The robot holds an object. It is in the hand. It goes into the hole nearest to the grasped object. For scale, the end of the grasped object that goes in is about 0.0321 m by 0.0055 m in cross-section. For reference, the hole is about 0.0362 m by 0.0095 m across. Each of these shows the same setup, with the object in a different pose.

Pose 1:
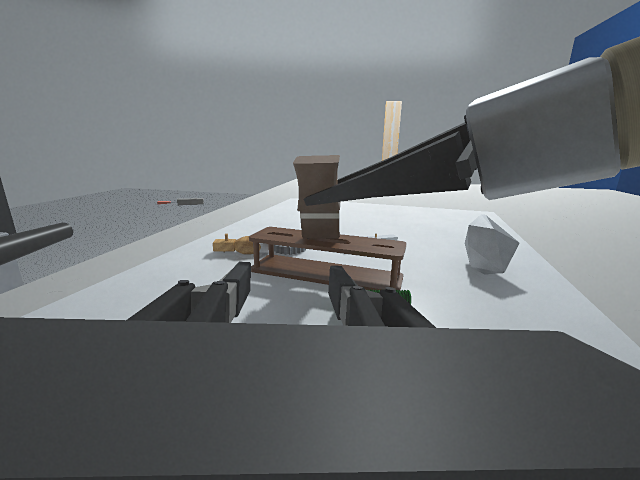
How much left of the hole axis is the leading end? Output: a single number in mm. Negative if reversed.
7.0
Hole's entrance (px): (329, 239)
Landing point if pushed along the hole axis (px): (321, 238)

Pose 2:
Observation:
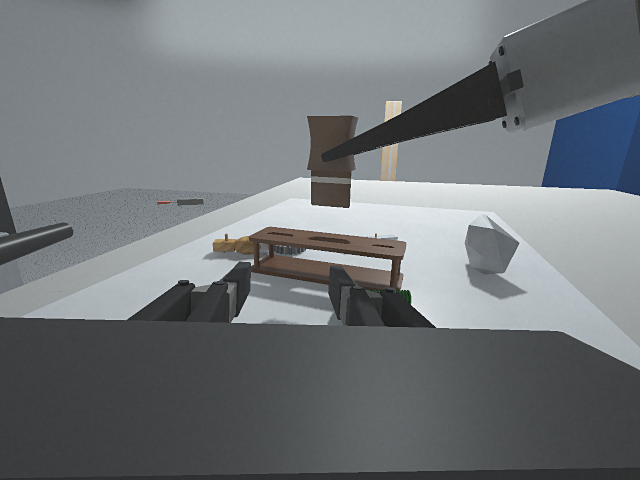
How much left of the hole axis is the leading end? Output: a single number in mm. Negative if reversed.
-0.6
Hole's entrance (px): (329, 239)
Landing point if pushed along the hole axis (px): (329, 242)

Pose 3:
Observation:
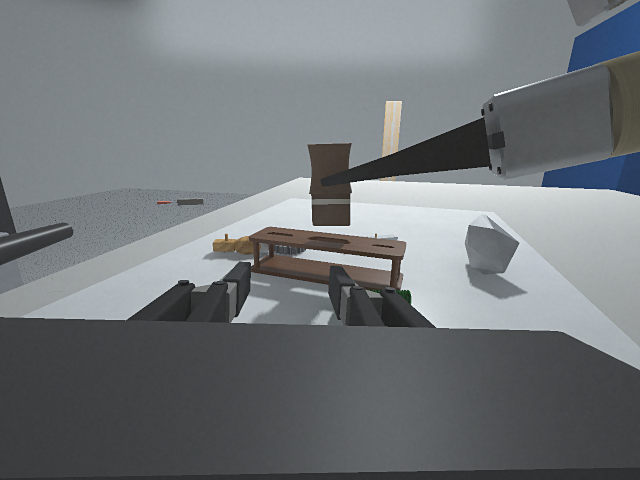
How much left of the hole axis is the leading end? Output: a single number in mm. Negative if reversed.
-1.6
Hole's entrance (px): (329, 239)
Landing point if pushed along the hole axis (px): (331, 237)

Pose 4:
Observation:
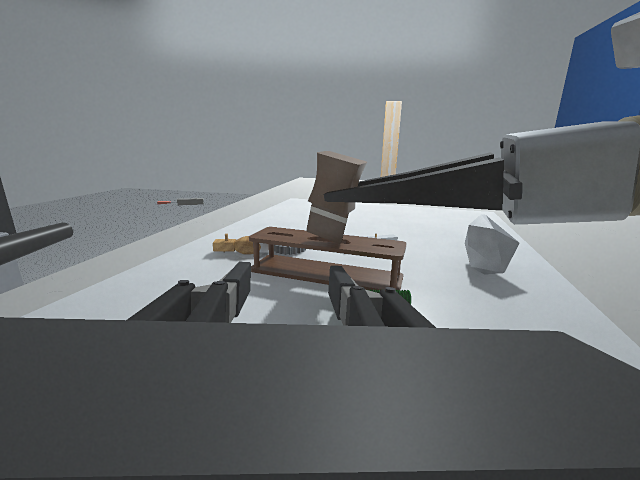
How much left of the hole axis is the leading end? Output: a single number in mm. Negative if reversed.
4.2
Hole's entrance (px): (329, 239)
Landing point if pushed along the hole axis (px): (324, 241)

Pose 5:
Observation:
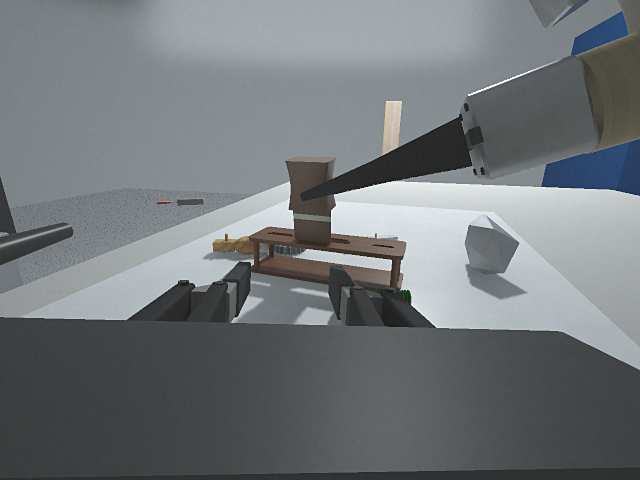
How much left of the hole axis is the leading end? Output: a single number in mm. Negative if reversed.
13.0
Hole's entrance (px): (329, 239)
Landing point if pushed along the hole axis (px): (313, 240)
